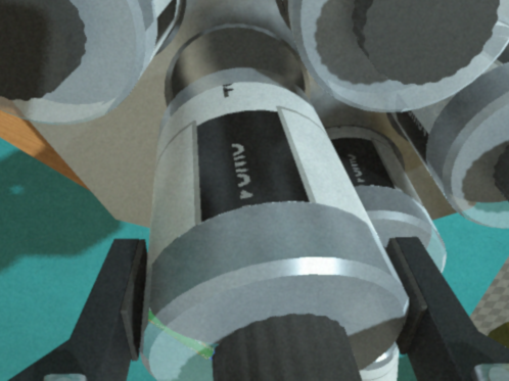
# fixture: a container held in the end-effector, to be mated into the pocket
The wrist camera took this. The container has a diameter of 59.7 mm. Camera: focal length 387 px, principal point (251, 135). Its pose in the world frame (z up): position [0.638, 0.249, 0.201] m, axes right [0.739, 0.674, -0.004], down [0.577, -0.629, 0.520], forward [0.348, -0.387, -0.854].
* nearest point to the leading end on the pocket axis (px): (234, 133)
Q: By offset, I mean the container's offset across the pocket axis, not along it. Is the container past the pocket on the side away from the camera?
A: Yes
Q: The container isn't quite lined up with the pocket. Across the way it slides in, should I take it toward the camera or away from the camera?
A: toward
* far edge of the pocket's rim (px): (233, 153)
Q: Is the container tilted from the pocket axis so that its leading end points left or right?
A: left
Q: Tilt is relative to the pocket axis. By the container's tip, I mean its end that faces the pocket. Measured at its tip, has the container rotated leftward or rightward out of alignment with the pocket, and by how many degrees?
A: Leftward, 9°
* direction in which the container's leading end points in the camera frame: [-0.14, -0.59, 0.79]
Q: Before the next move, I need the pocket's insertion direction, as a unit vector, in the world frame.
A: [0.00, 0.00, -1.00]
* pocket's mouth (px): (237, 96)
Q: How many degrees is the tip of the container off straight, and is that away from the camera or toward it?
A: 5°, toward the camera
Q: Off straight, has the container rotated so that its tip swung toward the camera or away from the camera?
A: Toward the camera
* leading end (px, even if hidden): (239, 136)
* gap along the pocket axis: 32 mm
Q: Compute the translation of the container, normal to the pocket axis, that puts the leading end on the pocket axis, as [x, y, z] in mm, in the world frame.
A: [-2.3, -0.1, 0.0]
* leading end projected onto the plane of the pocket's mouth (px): (241, 99)
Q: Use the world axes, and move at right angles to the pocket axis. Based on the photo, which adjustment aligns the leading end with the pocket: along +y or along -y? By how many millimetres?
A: 0 mm
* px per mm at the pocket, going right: 2.2
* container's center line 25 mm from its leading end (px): (247, 181)
